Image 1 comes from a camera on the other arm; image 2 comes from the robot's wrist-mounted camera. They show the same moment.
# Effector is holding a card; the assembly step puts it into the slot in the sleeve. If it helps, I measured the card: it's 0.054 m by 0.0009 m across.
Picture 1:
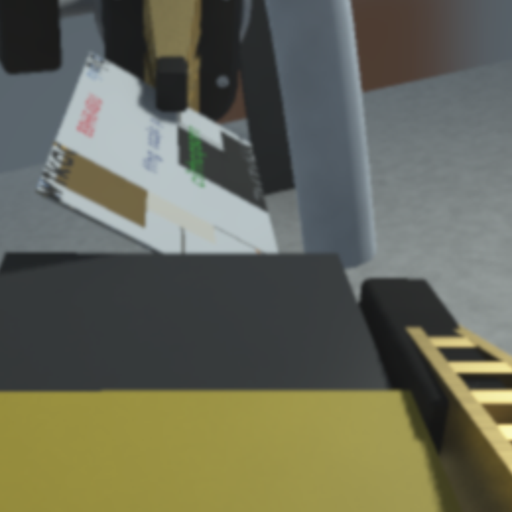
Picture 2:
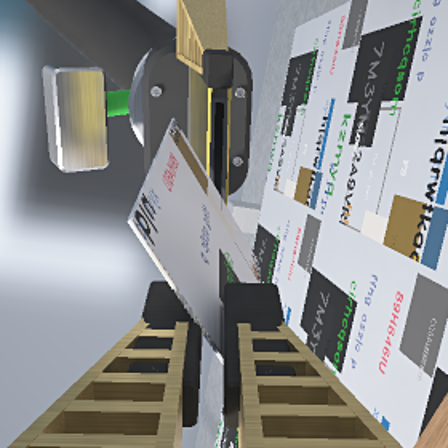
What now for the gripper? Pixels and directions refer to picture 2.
Turn the card 31 deg clockwise, as seen from its rear end. Then slide it straight in.
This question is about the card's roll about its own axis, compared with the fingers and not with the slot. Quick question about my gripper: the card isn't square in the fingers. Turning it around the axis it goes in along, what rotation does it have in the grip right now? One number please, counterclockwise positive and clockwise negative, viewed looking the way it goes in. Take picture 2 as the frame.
31°
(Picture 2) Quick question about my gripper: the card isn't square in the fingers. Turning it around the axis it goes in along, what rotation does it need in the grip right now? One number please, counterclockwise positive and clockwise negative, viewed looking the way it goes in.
-31°
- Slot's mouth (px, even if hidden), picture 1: (171, 265)
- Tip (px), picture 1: (172, 259)
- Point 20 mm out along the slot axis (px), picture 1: (171, 211)
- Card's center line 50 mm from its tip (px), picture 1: (172, 149)
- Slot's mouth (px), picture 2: (217, 190)
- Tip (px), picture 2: (216, 191)
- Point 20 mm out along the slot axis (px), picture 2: (216, 211)
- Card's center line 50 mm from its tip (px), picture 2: (215, 258)
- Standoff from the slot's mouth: 1.5 mm
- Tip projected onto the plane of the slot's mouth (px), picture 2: (216, 190)
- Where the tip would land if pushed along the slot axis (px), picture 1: (172, 264)
